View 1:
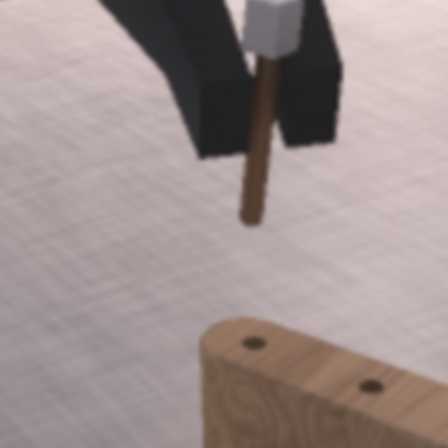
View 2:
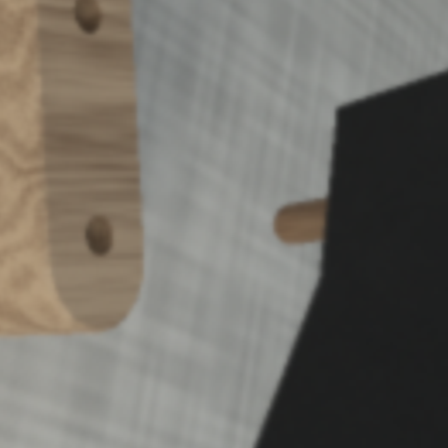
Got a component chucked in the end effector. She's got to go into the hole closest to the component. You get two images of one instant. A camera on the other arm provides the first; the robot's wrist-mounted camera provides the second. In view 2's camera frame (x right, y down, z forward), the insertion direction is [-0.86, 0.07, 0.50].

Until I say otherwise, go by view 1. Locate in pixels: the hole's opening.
x=254, y=343
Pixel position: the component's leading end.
x=250, y=226
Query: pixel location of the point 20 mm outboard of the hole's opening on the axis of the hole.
x=253, y=252
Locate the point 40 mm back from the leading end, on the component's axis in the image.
x=272, y=16
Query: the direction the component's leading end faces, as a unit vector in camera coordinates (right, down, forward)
[-0.05, 0.88, 0.48]
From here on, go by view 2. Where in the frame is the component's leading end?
x=277, y=227
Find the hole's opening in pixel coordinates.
x=99, y=235
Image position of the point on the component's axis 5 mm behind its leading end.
x=313, y=220
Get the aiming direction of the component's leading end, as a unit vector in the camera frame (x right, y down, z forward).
[-0.81, 0.14, 0.57]
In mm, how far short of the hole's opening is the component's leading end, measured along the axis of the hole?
25.4 mm
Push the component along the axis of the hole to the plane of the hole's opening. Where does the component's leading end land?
x=101, y=240
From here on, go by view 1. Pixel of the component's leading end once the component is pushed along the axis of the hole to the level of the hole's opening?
x=251, y=343
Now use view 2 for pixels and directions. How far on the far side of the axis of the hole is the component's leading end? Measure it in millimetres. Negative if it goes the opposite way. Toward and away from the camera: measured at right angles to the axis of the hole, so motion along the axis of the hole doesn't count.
0.3
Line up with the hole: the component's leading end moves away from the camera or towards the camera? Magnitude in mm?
Towards, 0.3 mm
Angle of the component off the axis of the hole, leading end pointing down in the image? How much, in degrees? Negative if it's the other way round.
4.3
